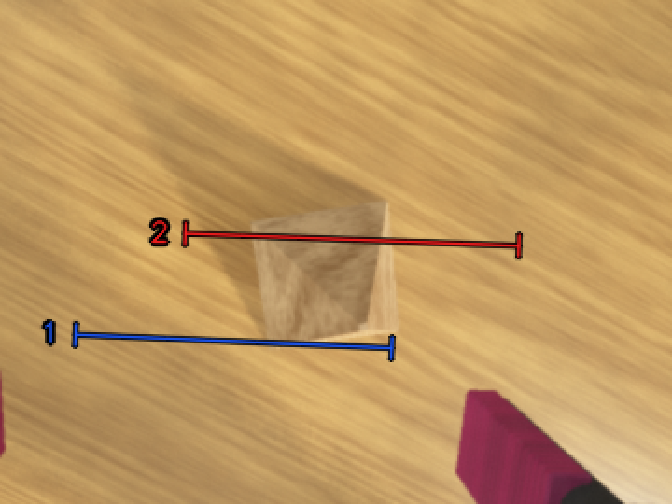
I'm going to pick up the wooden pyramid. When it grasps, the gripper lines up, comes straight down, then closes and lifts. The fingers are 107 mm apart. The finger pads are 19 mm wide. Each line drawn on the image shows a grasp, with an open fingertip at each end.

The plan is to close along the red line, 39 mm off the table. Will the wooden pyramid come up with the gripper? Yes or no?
No
